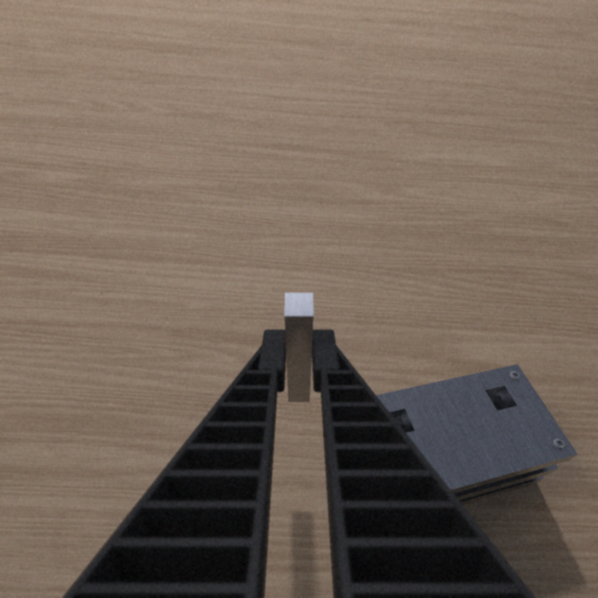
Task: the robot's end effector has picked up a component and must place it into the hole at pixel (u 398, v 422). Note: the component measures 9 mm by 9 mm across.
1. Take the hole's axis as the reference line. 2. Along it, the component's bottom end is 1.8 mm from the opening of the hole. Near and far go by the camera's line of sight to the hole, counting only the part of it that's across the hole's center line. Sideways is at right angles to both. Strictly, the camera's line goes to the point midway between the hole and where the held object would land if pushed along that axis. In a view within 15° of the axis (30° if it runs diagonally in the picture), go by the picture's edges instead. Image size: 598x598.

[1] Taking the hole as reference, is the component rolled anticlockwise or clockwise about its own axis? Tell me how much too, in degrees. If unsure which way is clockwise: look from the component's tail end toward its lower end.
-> Clockwise, 15 degrees

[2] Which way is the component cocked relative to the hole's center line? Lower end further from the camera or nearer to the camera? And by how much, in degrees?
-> Further, 4 degrees

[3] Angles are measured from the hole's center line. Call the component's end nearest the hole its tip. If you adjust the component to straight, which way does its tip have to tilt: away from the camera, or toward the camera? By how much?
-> Toward the camera, 4 degrees

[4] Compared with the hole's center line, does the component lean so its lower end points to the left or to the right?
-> Right

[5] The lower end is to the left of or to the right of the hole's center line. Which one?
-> Left

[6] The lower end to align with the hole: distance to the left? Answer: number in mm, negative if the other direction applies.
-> -43.0
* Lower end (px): (299, 391)
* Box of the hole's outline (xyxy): [382, 408, 414, 436]
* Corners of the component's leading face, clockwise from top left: (288, 382), (309, 382), (309, 401), (288, 401)
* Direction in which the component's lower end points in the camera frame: [0.00, 0.61, 0.80]
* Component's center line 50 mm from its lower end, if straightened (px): (309, 319)
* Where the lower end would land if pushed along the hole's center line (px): (298, 394)
